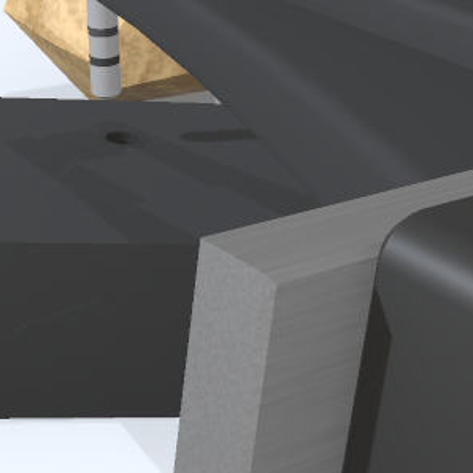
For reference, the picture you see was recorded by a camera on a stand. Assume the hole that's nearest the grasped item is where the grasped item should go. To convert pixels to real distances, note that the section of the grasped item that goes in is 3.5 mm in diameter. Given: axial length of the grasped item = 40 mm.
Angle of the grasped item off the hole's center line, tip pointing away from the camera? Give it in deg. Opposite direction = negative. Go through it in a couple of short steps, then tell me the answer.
If it were straight, the grasped item would be seen about 71° from end-on
It's seen about 69° from end-on
Its tail end leans 71 - 69 = 2° nearer to the camera, so its tip points further from the camera
So: 2
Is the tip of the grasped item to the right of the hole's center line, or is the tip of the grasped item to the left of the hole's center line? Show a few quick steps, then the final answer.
Tip at [106, 95], hole at [122, 138]
Gap along the axis ≈ 5.7 mm
Pushed straight in, it lands at [103, 141]
Its miss has a component of 19.2 px to the left
Scale that way ≈ 8.41 px/mm
Offset = 19.2 / 8.41 = 2.3 mm
So: left
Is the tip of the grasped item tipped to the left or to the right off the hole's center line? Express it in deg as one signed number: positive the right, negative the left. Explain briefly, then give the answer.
Tip at [106, 95]
10 mm back along its center line: [102, 12]
If it were straight, that would be at [113, 11]
The difference has a component of 10.6 px to the left
At about 8.77 px/mm, that's 10.6 / 8.77 = 1.2 mm
Its tail end leans asin(1.2 / 10) = 7° that way, so its tip points to the right
So: 7
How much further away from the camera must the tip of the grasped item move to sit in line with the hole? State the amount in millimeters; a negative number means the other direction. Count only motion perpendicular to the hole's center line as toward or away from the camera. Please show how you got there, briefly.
Tip at [106, 95], hole at [122, 138]
Gap along the axis ≈ 5.7 mm
Pushed straight in, it lands at [103, 141]
Its miss has a component of 4.7 px nearer to the camera
Scale that way ≈ 2.92 px/mm
Offset = 4.7 / 2.92 = 1.6 mm
So: 1.6
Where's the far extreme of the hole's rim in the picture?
[123, 132]
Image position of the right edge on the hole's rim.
[140, 140]
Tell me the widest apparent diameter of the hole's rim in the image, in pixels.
36 px
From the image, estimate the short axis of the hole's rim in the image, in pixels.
12 px
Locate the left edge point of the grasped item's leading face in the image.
[96, 96]
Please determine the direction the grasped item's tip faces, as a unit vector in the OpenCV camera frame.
[0.03, 0.86, 0.51]
